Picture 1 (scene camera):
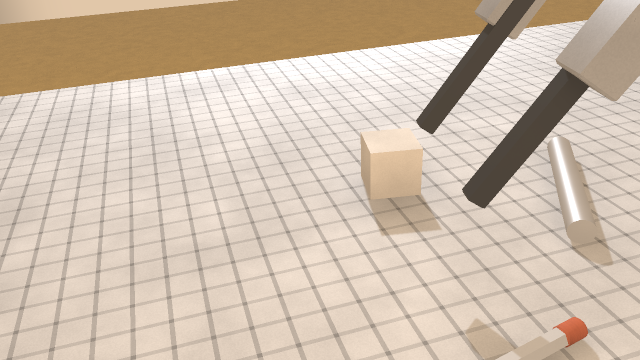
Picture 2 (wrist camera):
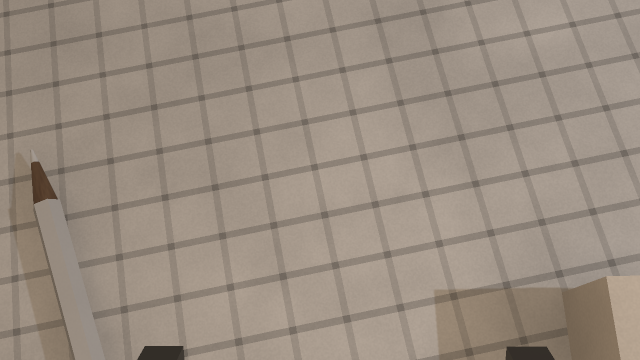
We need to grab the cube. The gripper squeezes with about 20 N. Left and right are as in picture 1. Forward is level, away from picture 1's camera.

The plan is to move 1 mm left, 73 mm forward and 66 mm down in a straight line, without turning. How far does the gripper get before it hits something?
About 43 mm
